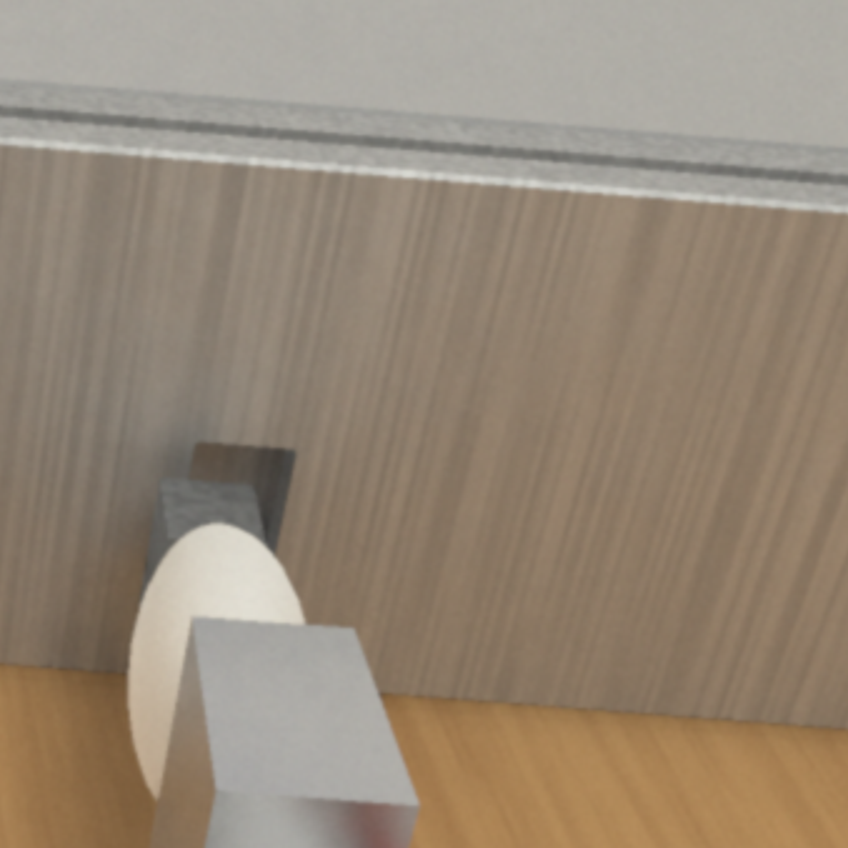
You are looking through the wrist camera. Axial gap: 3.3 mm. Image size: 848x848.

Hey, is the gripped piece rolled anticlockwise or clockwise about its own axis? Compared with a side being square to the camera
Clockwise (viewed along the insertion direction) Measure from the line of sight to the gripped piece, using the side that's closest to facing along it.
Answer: Clockwise
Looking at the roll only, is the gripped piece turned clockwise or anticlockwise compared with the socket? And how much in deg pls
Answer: 0.2 degrees anticlockwise
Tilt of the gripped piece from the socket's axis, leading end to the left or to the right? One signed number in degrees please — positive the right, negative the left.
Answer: 0.0
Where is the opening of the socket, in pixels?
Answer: x=233, y=511
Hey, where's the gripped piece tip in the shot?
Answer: x=195, y=540
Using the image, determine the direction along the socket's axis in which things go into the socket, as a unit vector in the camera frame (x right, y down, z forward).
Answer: [0.03, -0.56, 0.83]
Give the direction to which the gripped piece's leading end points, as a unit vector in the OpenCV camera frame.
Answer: [0.03, -0.55, 0.83]
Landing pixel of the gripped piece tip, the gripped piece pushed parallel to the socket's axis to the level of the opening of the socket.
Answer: x=191, y=518
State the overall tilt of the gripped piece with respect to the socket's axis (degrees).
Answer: 0.6
